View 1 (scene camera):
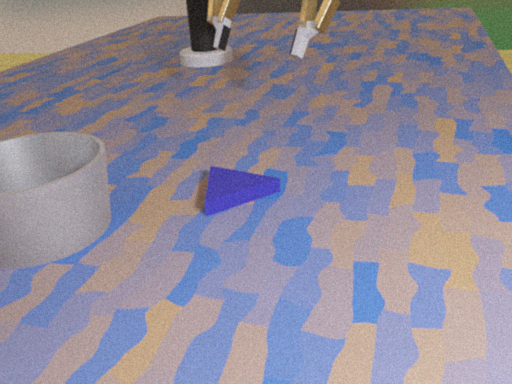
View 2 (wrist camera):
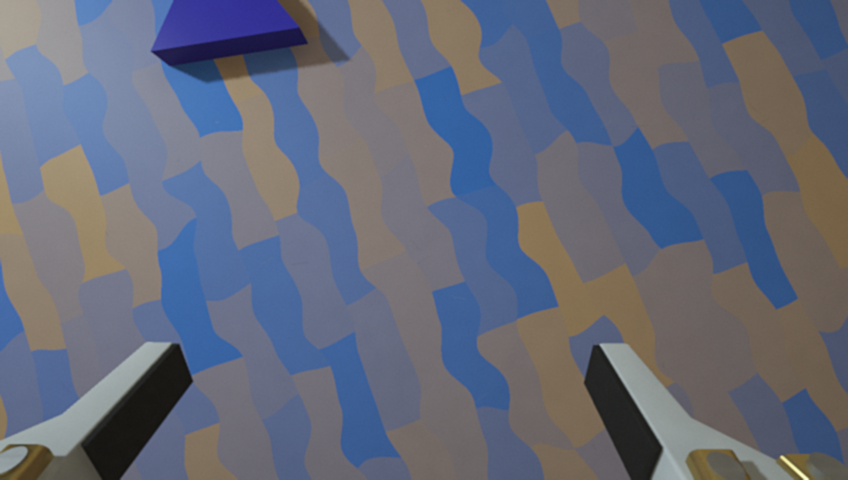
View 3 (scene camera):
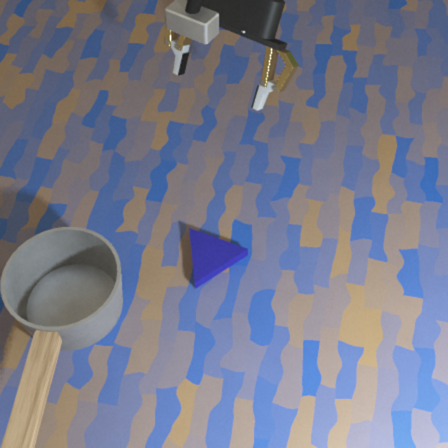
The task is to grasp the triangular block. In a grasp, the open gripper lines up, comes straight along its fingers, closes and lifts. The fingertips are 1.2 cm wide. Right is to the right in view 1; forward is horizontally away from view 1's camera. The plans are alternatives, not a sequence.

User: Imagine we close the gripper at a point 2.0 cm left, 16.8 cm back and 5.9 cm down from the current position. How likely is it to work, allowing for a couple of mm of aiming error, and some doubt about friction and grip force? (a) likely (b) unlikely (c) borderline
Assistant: b

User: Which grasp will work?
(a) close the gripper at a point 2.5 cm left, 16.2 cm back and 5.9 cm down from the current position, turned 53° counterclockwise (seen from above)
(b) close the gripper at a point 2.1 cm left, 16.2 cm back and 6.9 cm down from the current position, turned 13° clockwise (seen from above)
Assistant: (b)
